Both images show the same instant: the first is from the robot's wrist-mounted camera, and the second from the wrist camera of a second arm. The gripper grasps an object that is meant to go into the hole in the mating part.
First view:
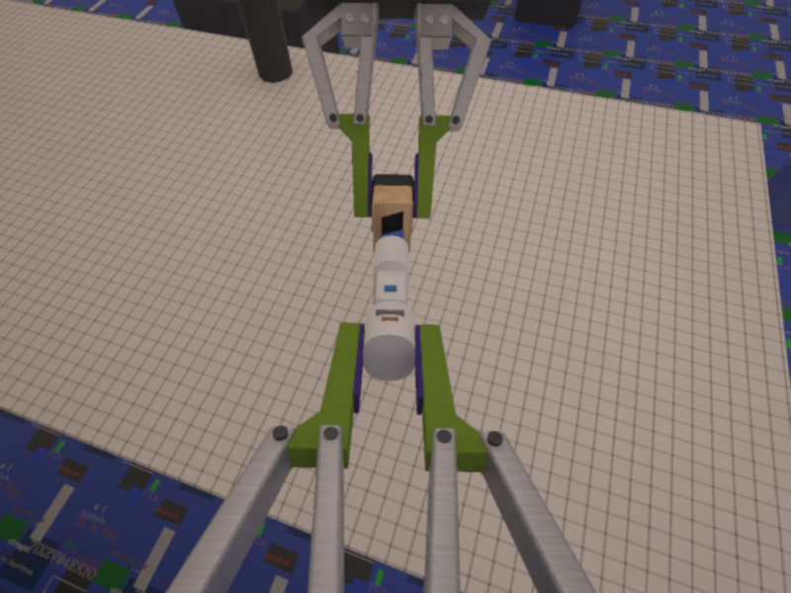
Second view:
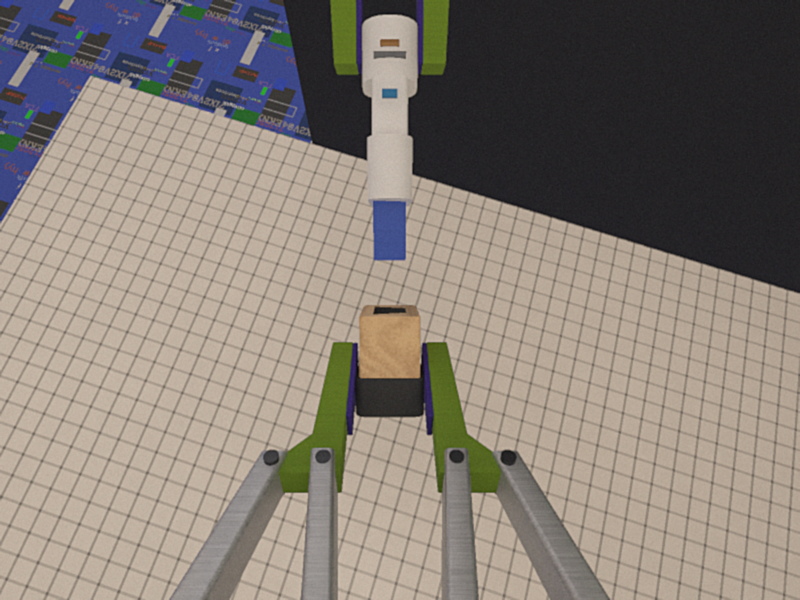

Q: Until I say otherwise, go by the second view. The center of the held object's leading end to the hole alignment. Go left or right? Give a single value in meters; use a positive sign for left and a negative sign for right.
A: 0.0000

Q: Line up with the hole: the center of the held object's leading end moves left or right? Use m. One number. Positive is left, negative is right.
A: 0.0000

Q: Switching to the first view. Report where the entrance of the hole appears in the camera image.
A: [392, 228]

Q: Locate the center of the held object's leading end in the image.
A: [391, 246]

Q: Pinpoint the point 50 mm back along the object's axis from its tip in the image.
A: [390, 305]

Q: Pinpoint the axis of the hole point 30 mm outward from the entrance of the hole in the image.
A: [391, 257]

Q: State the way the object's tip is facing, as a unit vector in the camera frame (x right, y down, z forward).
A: [0.02, -0.60, 0.80]

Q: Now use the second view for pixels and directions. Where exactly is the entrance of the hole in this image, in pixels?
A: [389, 310]

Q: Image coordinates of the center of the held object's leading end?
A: [389, 259]

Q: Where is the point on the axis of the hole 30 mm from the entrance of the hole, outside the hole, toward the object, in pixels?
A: [389, 232]

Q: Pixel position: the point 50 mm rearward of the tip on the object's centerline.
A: [389, 124]

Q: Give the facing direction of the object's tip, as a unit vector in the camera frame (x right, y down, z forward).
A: [0.00, 0.99, 0.11]

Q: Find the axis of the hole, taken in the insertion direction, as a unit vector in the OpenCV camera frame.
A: [0.00, 0.99, 0.11]

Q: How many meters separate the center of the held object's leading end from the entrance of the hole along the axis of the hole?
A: 0.0195 m

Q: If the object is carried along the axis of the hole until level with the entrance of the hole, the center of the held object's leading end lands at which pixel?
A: [389, 310]

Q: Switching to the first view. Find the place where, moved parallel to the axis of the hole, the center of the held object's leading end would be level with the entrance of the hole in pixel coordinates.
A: [392, 228]
